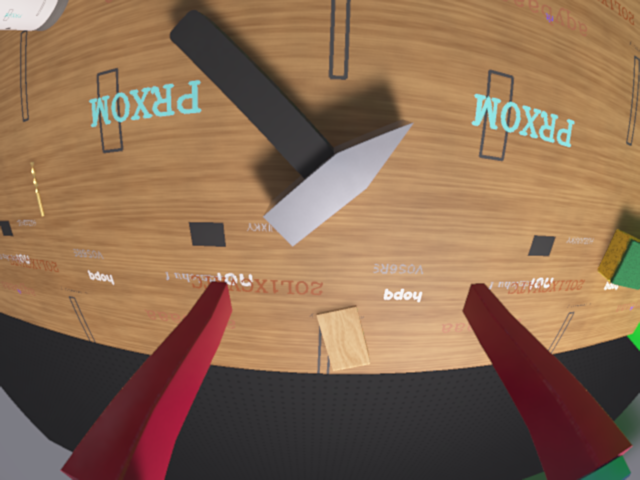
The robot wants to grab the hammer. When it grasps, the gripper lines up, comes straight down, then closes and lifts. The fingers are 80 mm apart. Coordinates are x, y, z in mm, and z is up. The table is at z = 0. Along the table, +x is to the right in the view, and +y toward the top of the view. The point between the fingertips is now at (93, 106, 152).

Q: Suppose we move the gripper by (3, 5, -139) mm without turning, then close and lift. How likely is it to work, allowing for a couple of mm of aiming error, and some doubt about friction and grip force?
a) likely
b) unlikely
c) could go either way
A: c

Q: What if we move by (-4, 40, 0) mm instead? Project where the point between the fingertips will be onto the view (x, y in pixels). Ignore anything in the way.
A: (342, 178)

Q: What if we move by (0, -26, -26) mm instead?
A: (344, 310)
